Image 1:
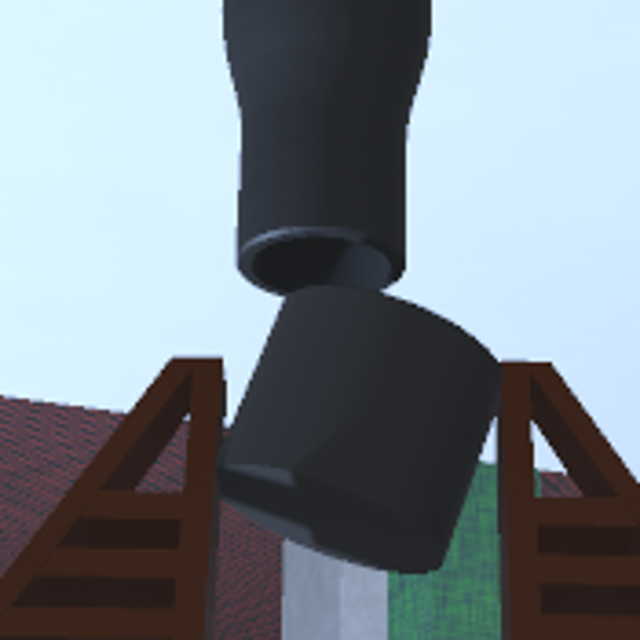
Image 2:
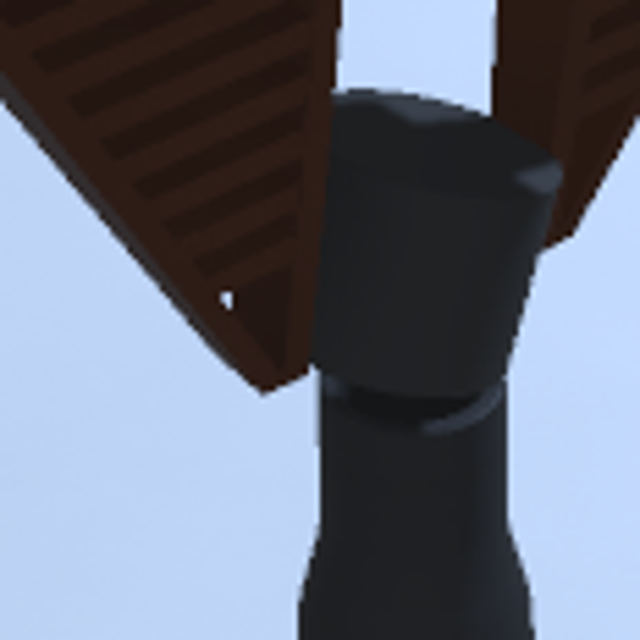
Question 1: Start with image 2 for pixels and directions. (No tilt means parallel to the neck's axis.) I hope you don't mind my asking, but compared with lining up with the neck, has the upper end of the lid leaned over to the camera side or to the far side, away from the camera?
Far side

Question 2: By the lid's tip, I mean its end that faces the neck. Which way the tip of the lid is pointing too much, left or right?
It points too much to the left.

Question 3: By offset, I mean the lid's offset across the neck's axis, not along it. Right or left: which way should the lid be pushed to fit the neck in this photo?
It should be pushed to the right.

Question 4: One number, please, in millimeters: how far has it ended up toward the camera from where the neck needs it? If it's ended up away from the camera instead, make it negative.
+6.7 mm

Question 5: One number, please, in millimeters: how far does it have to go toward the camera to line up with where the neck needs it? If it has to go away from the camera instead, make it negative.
-6.7 mm

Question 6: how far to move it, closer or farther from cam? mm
farther, 6.7 mm
